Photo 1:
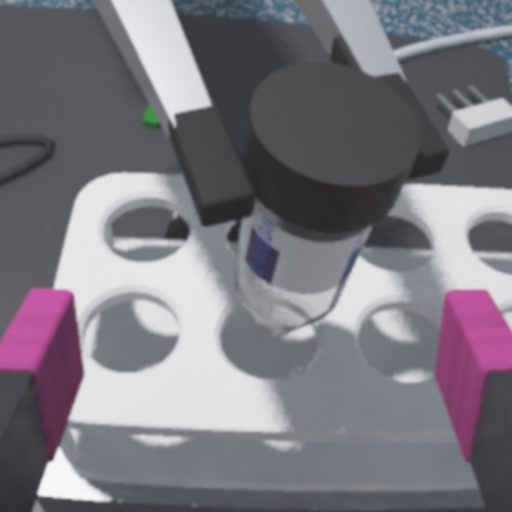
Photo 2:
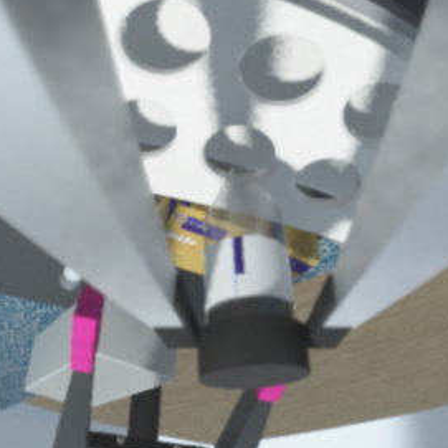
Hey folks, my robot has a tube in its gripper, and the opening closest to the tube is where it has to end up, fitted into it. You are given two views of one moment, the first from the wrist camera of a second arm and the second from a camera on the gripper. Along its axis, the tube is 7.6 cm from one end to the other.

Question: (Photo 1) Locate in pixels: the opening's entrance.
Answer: [269, 333]

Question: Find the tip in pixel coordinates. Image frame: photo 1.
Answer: [273, 326]

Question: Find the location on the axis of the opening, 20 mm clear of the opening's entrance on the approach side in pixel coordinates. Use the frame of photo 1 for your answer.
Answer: [273, 288]

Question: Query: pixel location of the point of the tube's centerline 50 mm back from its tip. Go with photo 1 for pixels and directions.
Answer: [309, 208]

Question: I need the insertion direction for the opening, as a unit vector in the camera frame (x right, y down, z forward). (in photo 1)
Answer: [-0.04, 0.66, 0.75]

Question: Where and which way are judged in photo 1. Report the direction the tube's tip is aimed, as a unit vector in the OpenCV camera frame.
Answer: [-0.14, 0.58, 0.80]

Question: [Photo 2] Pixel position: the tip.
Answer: [239, 170]

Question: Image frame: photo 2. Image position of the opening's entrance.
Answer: [239, 157]

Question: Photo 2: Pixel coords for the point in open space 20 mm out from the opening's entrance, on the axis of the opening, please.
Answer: [238, 193]

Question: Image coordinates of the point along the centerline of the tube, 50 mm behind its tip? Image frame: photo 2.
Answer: [248, 293]

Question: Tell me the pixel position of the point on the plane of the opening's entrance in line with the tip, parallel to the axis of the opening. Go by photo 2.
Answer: [239, 160]

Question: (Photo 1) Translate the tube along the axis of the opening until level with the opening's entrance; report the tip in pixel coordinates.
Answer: [272, 338]

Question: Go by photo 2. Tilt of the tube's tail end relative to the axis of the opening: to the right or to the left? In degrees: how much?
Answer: Right, 4°

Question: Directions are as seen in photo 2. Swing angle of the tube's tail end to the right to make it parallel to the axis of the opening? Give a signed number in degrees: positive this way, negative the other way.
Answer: -4

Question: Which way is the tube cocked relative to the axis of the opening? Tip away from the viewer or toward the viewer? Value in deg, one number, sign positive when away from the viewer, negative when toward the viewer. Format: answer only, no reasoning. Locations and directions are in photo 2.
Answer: -7

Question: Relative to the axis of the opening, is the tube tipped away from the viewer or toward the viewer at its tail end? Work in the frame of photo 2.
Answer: Away

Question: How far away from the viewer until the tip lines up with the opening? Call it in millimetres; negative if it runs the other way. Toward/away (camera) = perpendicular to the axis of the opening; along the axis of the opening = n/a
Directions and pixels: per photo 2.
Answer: -1.7

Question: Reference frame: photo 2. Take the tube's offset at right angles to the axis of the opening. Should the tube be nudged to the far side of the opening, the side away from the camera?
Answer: No
